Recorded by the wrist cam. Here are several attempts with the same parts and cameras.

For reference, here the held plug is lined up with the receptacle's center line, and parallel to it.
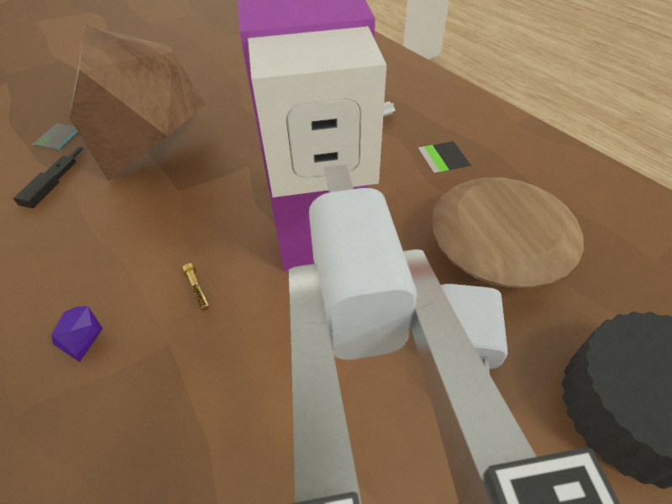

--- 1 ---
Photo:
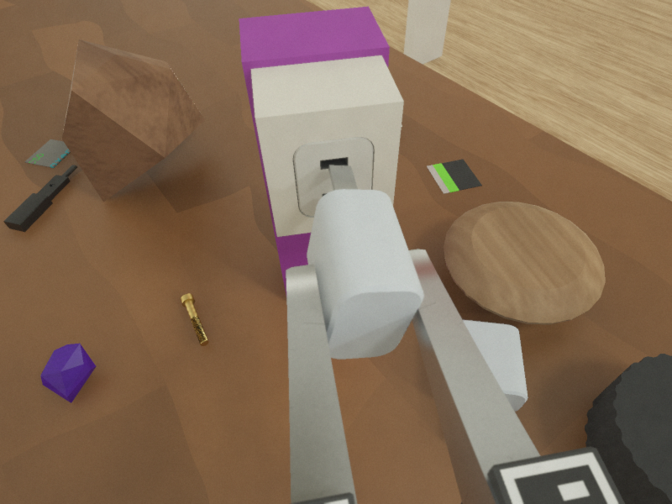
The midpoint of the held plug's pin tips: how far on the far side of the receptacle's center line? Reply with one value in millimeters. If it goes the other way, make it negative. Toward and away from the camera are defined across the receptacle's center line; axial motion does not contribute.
-0.3
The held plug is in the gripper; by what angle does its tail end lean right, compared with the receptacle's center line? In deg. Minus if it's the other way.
0
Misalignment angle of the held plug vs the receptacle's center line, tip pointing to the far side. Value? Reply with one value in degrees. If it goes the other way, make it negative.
0
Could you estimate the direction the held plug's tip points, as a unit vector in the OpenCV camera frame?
[-0.16, -0.75, 0.64]

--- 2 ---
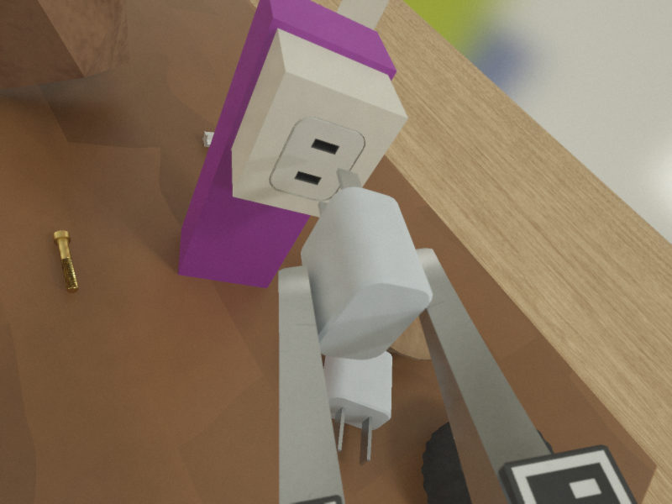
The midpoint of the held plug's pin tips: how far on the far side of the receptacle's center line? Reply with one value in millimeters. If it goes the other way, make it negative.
2.6
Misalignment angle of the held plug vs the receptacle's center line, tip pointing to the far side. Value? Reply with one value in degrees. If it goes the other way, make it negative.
3
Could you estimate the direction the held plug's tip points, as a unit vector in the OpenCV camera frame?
[-0.16, -0.71, 0.68]

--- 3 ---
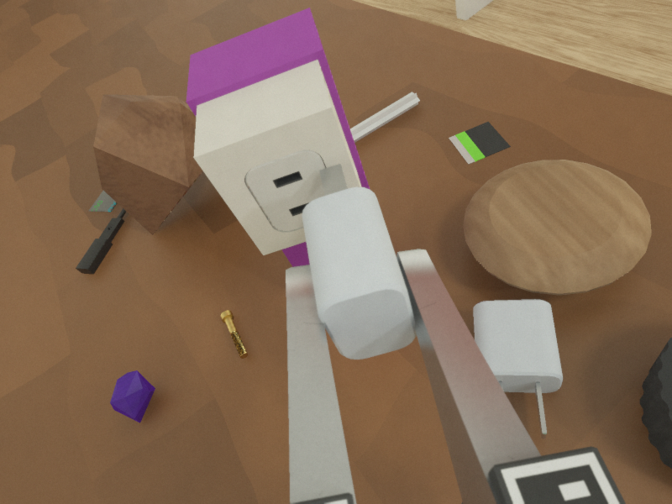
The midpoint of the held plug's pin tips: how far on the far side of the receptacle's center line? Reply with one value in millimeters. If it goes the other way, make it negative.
-2.2
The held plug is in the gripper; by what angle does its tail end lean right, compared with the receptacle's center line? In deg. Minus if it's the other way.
0
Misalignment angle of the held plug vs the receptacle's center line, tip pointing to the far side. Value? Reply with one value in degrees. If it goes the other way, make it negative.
0
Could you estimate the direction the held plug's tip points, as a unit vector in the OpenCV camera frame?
[-0.16, -0.75, 0.64]

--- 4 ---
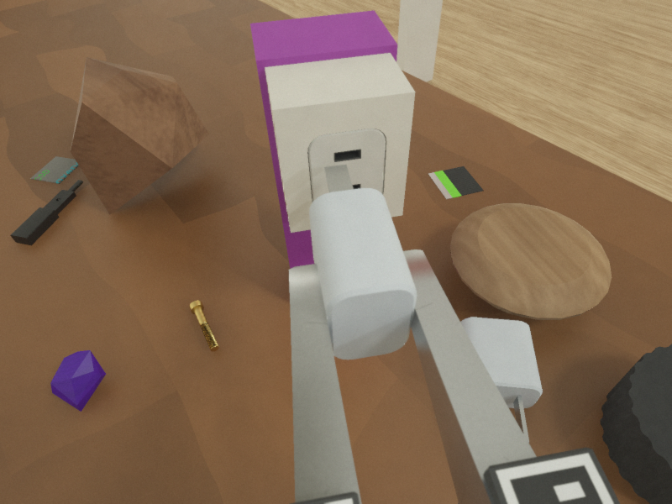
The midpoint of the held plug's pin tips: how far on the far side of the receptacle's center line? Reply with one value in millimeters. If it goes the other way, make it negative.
-1.7
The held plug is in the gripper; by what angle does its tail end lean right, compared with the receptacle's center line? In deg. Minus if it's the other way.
-2
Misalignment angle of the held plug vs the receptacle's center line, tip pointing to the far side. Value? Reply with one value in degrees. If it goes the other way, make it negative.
-3
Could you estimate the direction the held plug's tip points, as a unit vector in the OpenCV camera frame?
[-0.16, -0.75, 0.64]

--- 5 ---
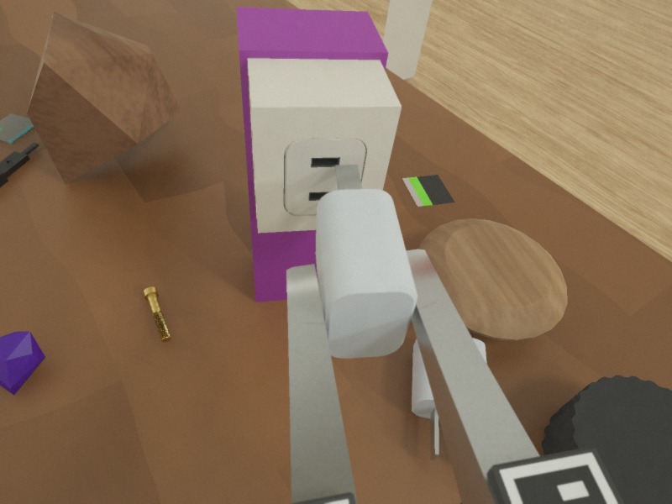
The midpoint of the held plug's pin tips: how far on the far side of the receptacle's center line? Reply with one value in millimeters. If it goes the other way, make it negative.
2.2
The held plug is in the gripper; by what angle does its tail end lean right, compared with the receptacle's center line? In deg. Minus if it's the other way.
-4
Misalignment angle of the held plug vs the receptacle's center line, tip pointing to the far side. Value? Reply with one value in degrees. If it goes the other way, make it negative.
1
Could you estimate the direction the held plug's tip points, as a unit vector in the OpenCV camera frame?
[-0.09, -0.76, 0.64]

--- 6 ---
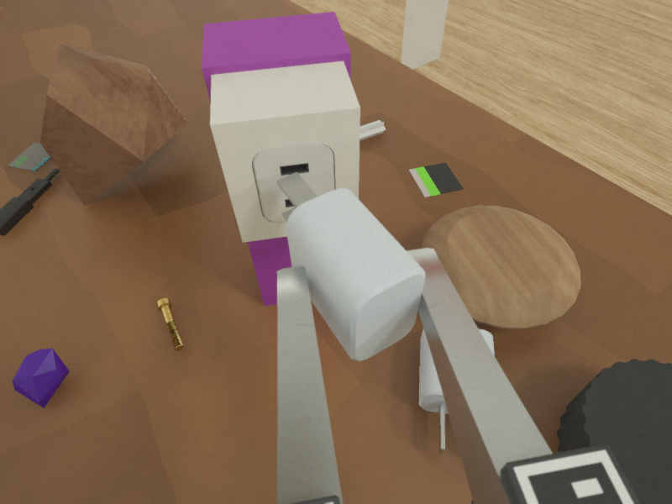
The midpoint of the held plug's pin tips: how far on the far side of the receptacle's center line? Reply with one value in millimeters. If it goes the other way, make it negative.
-1.3
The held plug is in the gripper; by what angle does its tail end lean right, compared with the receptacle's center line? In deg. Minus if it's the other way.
22
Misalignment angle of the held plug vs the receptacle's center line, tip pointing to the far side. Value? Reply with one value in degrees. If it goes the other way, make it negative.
-1
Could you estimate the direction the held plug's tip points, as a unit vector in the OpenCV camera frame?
[-0.52, -0.65, 0.55]

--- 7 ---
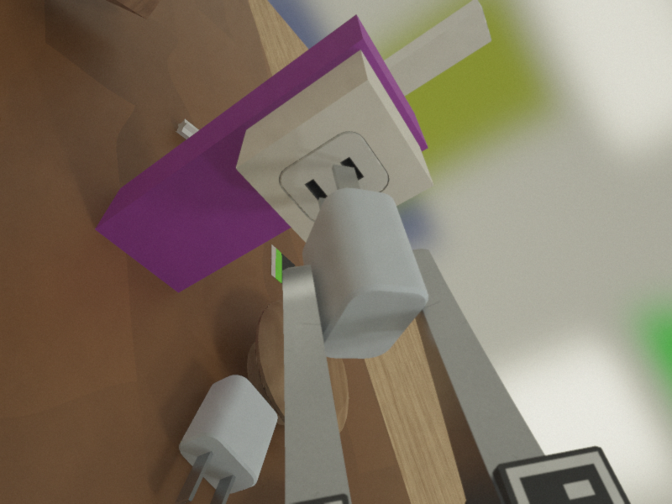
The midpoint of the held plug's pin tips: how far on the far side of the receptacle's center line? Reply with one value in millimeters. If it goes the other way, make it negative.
-0.2
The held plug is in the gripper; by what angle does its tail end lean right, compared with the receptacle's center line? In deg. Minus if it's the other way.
7
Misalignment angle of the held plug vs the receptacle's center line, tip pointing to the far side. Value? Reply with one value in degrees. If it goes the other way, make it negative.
-10
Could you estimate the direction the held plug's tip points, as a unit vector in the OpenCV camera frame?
[-0.16, -0.75, 0.64]
